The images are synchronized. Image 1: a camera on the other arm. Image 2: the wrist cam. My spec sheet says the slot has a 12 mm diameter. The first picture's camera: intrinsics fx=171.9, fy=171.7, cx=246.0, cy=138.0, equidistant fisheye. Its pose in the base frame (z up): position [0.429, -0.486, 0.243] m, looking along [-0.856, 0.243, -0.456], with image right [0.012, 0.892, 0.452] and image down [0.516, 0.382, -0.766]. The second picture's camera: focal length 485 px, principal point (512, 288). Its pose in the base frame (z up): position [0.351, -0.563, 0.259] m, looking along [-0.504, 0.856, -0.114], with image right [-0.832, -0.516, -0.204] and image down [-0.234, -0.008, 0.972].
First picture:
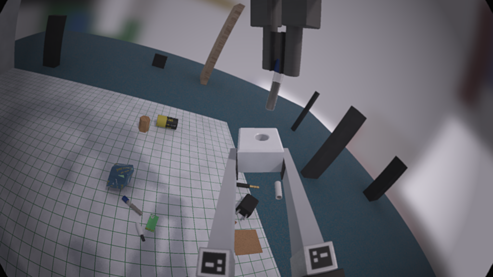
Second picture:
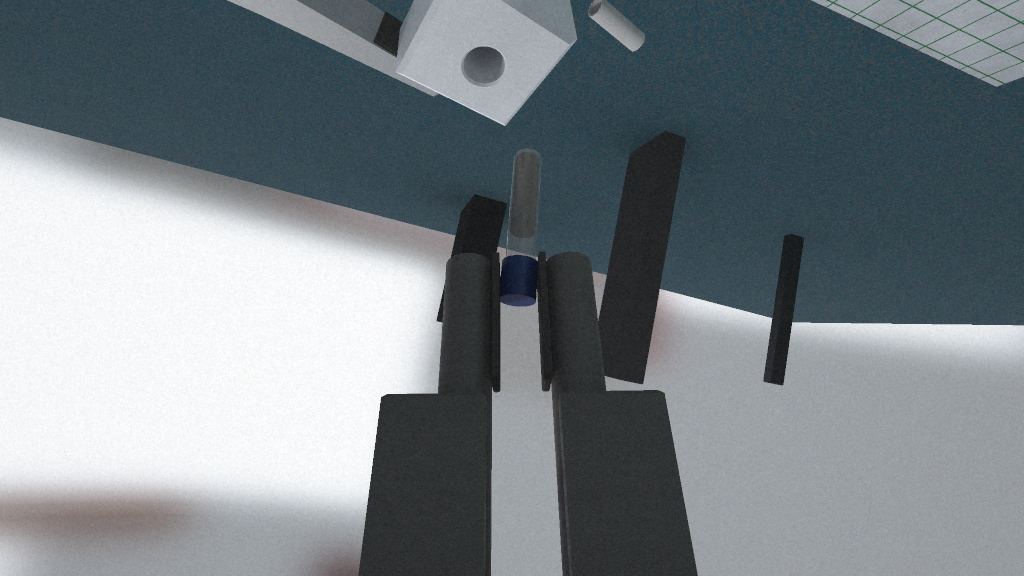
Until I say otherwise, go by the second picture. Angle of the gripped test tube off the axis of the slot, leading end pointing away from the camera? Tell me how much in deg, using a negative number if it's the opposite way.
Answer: -9
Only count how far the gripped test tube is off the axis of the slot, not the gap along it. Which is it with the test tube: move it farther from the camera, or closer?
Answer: Move it closer to the camera, 18.1 mm.
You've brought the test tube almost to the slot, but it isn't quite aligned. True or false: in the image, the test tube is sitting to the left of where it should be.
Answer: False
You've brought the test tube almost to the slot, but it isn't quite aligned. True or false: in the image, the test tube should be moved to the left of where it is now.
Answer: True
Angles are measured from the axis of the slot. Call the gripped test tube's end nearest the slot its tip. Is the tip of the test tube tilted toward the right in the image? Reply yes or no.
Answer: yes
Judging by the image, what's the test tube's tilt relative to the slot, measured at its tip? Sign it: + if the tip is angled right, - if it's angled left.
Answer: 8°
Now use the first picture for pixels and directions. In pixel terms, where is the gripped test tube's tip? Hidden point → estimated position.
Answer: (269, 109)
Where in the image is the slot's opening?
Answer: (261, 136)
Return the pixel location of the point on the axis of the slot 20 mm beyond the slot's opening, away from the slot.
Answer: (262, 115)
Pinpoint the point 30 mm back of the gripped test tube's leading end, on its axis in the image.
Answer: (277, 77)
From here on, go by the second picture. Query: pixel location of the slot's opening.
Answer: (484, 67)
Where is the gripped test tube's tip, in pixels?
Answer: (528, 156)
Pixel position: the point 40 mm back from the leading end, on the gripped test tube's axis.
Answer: (518, 279)
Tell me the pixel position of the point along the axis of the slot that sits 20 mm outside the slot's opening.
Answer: (486, 115)
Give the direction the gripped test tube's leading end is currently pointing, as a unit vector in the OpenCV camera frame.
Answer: [0.07, -0.94, 0.35]
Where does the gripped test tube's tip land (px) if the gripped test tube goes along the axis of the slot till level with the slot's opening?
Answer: (524, 114)
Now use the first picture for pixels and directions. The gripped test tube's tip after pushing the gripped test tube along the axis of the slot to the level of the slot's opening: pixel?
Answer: (268, 126)
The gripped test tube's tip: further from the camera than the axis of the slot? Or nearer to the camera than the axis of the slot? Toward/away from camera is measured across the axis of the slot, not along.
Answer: further
